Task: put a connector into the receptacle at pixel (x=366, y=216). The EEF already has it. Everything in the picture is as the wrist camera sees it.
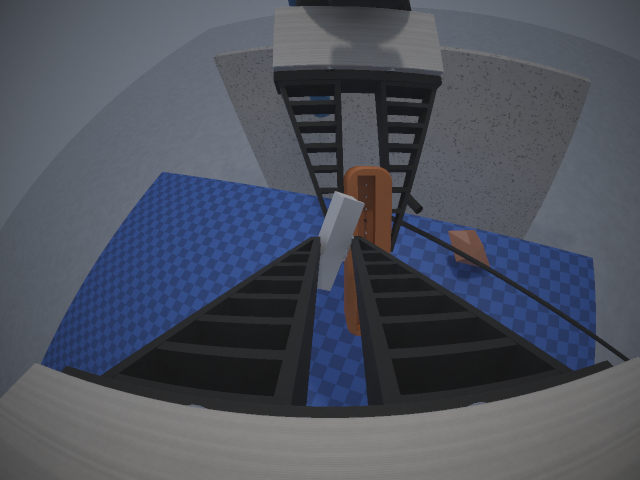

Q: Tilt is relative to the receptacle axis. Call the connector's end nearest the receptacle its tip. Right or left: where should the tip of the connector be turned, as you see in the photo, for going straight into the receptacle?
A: right
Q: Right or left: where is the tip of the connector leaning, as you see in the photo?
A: left
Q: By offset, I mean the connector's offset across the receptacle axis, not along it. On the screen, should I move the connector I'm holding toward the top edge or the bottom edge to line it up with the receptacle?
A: top
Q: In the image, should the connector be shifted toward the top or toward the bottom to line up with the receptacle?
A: Toward the top
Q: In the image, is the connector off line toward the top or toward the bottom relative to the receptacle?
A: Toward the bottom
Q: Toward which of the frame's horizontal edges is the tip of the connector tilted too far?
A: Toward the top edge
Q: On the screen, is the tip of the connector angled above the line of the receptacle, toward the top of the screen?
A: Yes
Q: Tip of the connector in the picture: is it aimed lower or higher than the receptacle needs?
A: higher
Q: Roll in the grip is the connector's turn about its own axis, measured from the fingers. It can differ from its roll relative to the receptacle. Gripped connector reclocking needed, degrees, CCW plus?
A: +22°
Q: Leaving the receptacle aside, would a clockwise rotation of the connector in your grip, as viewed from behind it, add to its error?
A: Yes
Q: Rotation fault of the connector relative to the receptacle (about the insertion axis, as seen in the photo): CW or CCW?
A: CW
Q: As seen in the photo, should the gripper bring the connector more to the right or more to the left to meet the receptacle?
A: It should bring it more to the right.
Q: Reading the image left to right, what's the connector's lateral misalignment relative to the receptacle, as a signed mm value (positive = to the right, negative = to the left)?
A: -19.2 mm
